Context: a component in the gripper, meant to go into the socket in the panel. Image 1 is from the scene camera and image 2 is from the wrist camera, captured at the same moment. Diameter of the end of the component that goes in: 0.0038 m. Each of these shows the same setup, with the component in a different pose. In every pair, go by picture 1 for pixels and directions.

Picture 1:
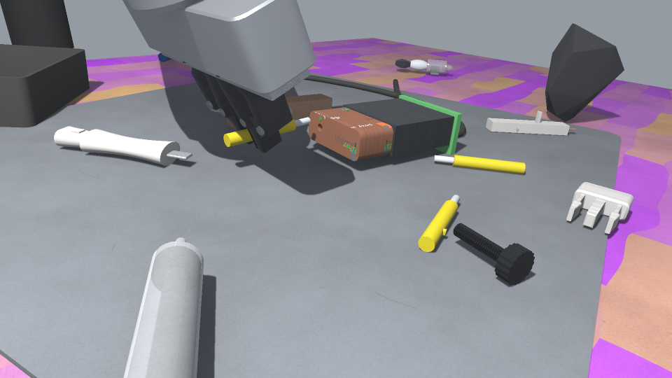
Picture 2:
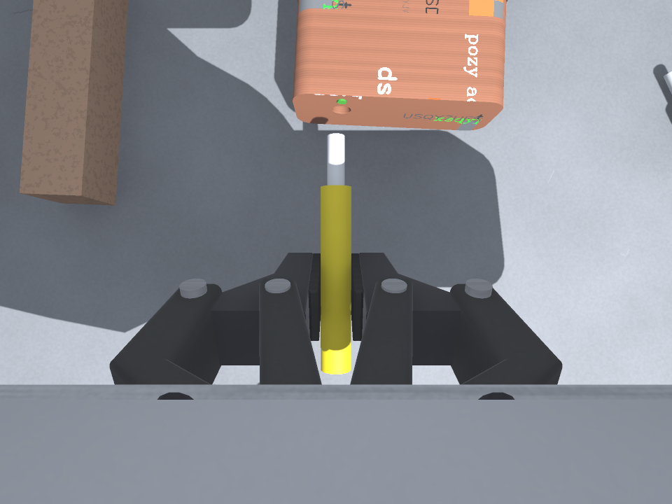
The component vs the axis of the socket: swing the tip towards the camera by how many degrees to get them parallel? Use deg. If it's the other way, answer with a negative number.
+0.9
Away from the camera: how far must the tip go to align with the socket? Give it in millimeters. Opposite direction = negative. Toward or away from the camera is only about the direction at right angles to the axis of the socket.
+0.8
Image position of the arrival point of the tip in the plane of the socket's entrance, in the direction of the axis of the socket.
x=319, y=119
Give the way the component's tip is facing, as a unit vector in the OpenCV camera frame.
[0.76, -0.28, 0.58]

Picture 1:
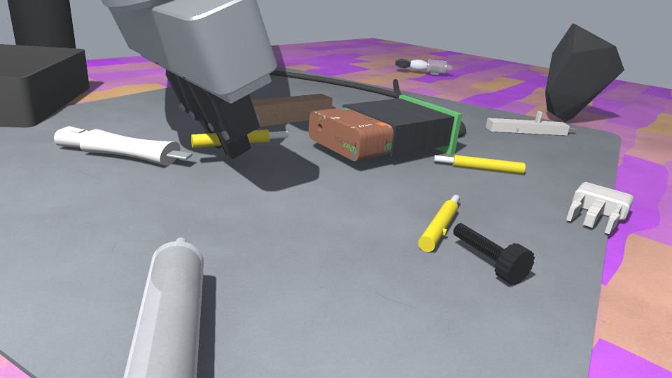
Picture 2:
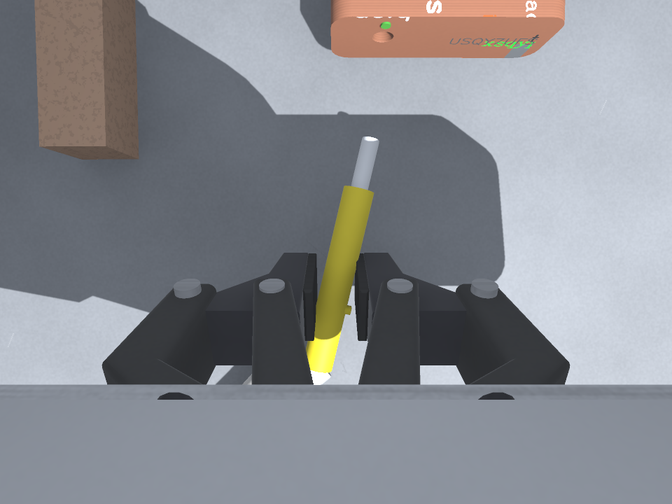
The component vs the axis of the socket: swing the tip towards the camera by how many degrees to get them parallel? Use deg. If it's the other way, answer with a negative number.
-12.5
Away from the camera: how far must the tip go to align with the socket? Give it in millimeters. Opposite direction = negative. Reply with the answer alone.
-2.8
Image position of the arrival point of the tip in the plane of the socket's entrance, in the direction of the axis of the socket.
x=317, y=129
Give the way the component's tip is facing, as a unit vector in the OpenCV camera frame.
[0.91, -0.12, 0.41]
